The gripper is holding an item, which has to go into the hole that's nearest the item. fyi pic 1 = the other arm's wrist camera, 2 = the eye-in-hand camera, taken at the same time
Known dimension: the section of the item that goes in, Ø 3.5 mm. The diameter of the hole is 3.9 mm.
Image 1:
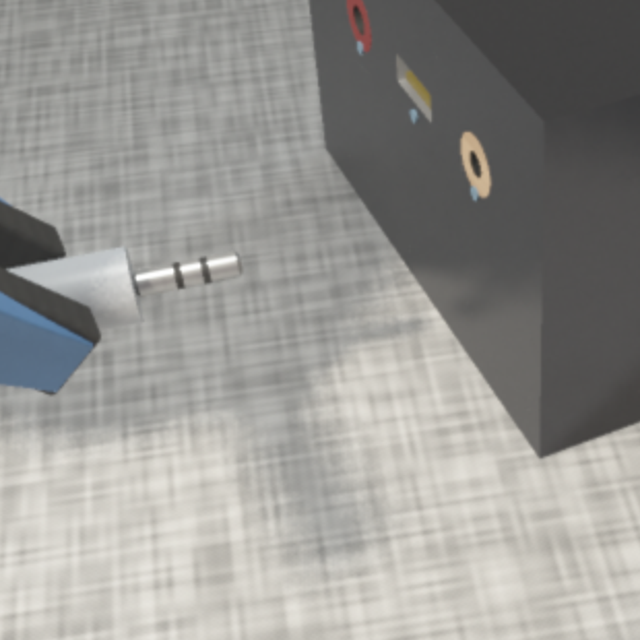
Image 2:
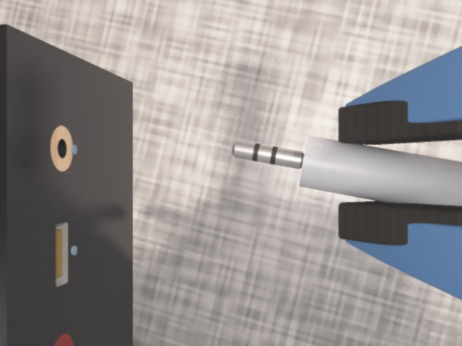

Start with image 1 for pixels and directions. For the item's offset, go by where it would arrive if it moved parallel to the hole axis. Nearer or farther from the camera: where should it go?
nearer
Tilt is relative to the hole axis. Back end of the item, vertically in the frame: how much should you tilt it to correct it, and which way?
5°, down
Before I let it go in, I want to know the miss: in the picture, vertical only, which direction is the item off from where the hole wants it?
Down
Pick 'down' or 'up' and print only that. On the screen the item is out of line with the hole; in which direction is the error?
down
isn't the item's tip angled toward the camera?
yes
